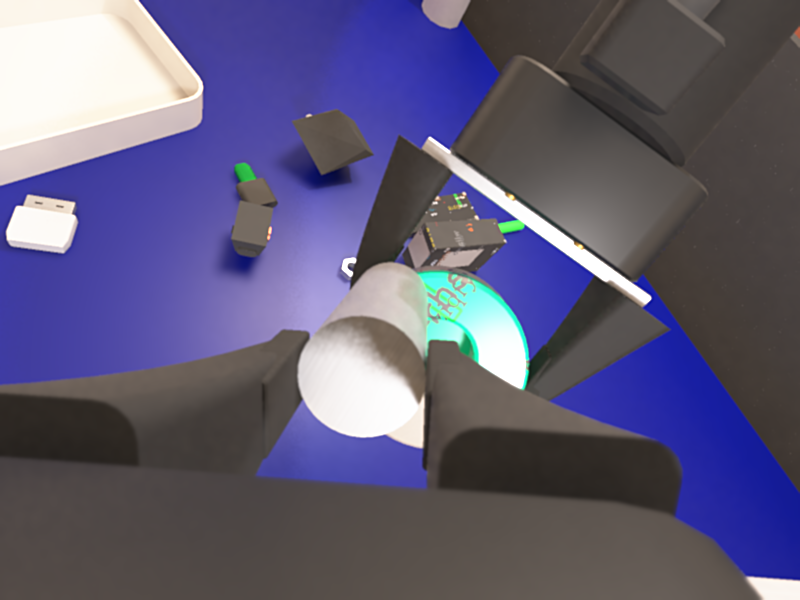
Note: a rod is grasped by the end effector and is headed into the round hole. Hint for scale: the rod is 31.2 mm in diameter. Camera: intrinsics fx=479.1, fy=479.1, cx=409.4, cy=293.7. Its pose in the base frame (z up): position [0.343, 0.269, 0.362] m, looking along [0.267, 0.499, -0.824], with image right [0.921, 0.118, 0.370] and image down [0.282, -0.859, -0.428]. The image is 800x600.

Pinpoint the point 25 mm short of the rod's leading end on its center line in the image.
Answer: (385, 313)
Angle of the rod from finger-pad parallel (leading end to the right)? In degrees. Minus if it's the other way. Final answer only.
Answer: 0
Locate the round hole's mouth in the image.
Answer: (435, 358)
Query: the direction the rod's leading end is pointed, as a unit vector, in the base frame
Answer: [0.24, 0.67, -0.70]
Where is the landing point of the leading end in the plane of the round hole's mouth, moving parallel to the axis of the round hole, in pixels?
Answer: (391, 298)
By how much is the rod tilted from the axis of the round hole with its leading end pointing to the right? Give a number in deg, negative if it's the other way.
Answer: -1
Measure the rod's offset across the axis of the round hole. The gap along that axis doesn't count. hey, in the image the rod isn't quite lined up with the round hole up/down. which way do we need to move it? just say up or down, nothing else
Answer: down
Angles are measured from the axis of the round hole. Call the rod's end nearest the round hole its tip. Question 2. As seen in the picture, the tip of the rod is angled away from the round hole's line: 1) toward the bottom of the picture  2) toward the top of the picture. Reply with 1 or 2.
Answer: 2
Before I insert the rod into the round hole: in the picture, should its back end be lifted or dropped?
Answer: Lifted
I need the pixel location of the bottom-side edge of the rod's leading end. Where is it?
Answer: (391, 334)
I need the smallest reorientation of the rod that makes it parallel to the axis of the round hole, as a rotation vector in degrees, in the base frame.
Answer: [-1, -1, -1]
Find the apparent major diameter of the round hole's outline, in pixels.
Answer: 78
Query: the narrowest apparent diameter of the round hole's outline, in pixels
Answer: 74
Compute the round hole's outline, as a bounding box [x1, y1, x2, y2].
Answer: [397, 320, 474, 395]
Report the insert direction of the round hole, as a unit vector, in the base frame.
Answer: [0.26, 0.65, -0.72]
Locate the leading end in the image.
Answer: (390, 299)
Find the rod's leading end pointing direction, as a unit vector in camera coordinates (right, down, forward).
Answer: [0.04, -0.21, 0.98]
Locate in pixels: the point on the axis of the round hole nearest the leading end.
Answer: (435, 359)
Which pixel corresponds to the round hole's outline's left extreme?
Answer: (397, 357)
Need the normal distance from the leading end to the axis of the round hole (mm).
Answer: 32
